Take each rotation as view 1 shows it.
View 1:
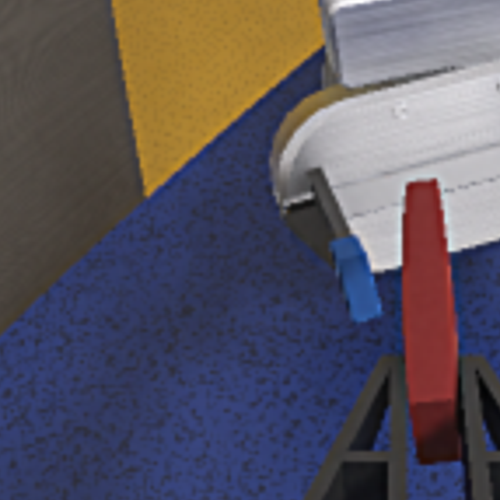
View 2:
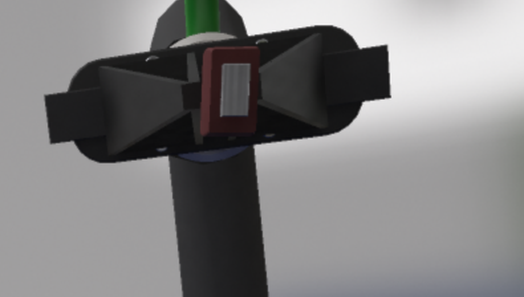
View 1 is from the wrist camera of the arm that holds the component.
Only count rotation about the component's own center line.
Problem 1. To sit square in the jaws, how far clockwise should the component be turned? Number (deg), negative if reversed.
7.5

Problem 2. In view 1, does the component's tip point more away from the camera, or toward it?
away
